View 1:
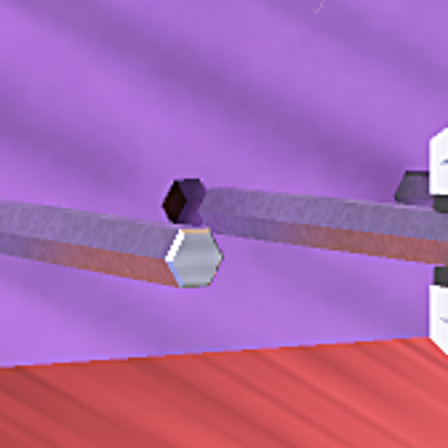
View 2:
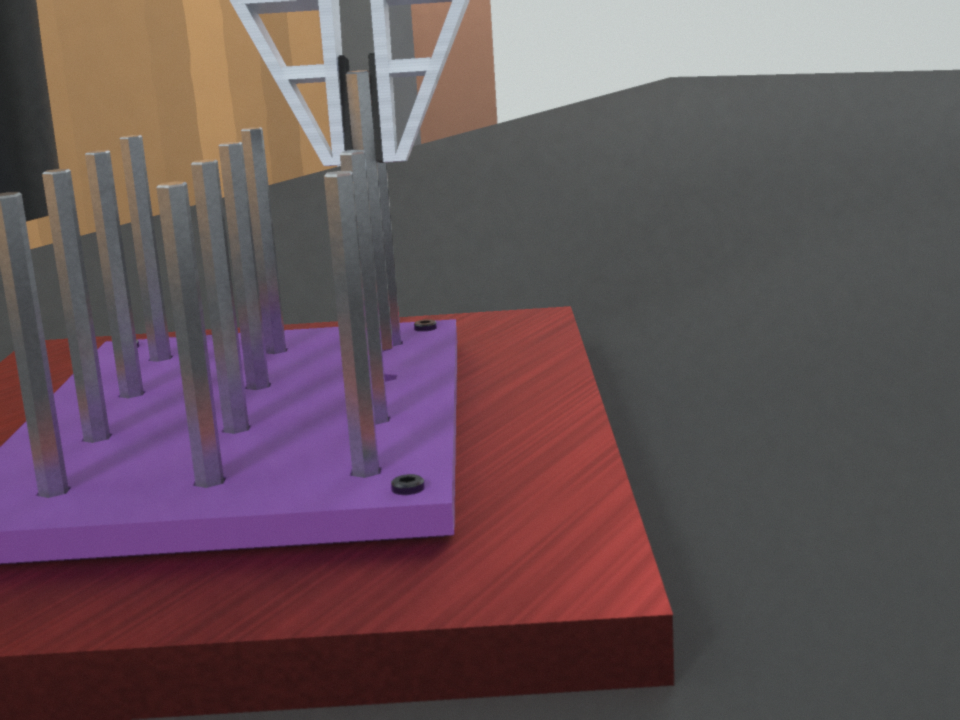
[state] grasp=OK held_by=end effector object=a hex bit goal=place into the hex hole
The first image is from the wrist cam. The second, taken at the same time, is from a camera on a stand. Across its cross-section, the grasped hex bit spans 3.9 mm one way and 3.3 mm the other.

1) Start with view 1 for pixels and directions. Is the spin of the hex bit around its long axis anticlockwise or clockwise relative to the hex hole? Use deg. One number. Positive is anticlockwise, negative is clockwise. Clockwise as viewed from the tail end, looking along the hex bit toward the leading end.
0
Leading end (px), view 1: (219, 209)
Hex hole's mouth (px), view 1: (188, 204)
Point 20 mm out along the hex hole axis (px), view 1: (330, 222)
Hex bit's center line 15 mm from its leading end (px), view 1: (328, 223)
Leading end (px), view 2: (382, 348)
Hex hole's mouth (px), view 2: (384, 377)
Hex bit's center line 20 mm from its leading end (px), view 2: (371, 225)
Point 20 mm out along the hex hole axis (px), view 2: (374, 255)
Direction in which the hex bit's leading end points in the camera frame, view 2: [0.07, 0.96, 0.28]
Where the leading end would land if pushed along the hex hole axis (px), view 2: (384, 377)
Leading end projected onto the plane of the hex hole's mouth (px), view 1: (187, 205)
